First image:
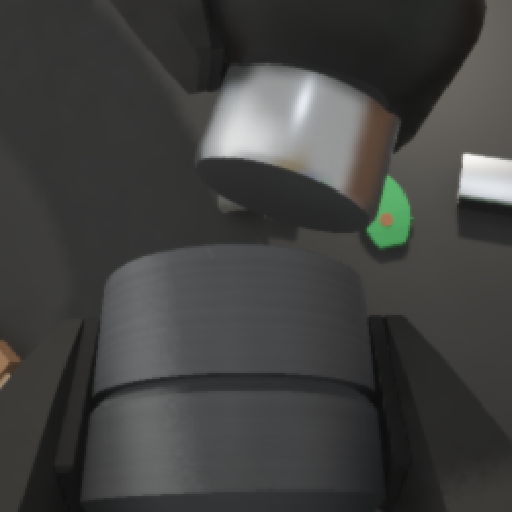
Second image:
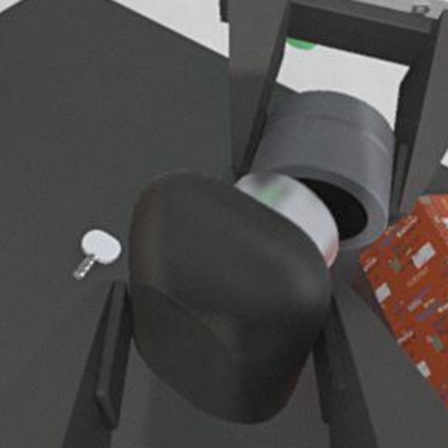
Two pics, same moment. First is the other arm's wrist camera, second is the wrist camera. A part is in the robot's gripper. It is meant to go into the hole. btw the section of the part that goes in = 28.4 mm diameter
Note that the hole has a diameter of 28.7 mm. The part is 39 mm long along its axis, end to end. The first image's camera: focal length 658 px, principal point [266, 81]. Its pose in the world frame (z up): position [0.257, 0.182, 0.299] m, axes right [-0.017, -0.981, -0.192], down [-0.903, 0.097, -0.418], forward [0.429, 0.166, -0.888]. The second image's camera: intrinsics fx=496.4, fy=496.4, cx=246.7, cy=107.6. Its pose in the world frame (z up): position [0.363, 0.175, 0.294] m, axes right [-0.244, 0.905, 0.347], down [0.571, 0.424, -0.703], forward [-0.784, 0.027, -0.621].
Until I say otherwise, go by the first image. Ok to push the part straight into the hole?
Not yet. Tilt the part's tail end 19° to the left and 8° away from the viewer, pivoting on its leading end. Move the part 6.9 mm to the left and 9.5 mm away from the viewer. Then slide it straight in.
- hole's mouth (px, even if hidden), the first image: [235, 289]
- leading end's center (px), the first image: [280, 197]
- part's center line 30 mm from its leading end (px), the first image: [334, 31]
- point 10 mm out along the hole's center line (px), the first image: [235, 226]
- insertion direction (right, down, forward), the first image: [0.02, 0.82, -0.57]
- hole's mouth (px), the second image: [312, 211]
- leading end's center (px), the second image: [285, 219]
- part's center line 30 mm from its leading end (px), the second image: [209, 314]
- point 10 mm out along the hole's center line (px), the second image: [305, 245]
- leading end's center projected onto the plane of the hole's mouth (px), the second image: [294, 184]
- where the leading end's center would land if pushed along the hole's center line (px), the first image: [283, 267]
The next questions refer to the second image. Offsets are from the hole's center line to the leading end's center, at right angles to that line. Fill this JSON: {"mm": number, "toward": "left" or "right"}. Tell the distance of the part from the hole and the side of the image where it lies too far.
{"mm": 6.2, "toward": "left"}
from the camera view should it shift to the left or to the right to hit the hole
to the right
